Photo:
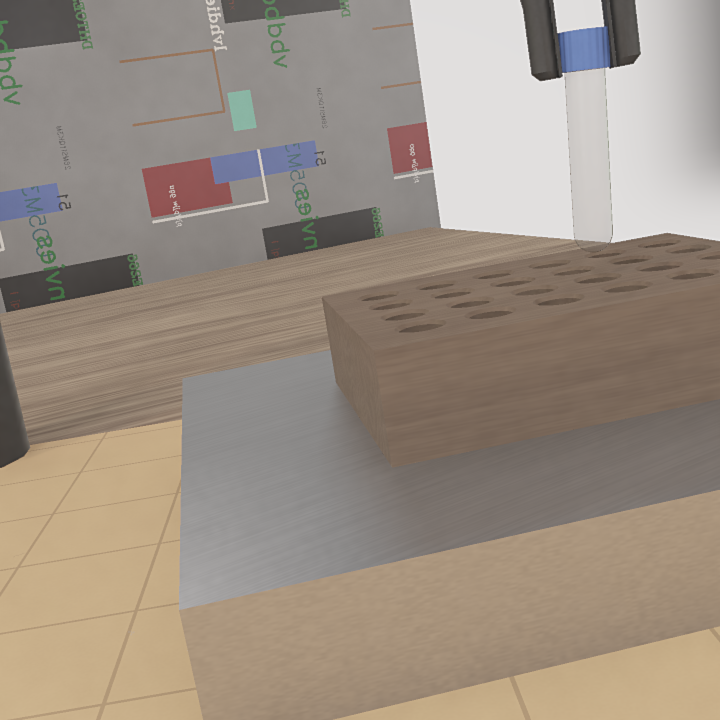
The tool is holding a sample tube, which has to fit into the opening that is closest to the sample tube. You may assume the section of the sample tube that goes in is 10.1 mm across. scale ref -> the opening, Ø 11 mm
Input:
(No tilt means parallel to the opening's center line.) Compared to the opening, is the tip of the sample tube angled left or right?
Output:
Left.
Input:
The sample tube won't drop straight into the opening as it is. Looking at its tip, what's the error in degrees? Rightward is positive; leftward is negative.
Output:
-3°
